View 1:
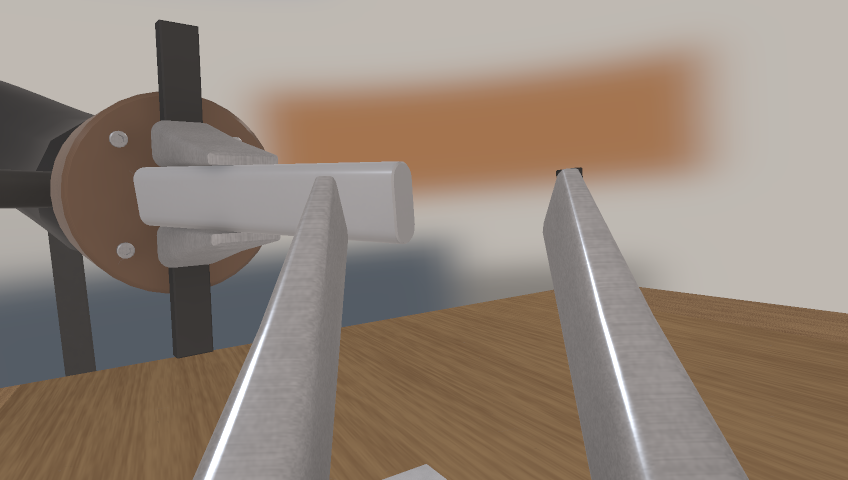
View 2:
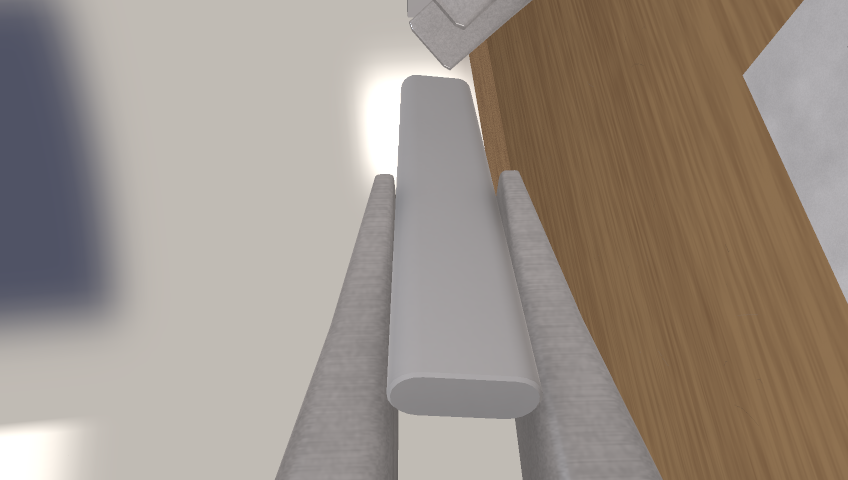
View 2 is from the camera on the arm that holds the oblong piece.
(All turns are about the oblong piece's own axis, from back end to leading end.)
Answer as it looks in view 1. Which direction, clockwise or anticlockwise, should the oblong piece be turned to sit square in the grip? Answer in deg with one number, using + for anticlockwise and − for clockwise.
-7
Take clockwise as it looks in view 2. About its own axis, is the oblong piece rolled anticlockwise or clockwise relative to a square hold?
clockwise
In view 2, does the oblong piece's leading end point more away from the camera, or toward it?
away
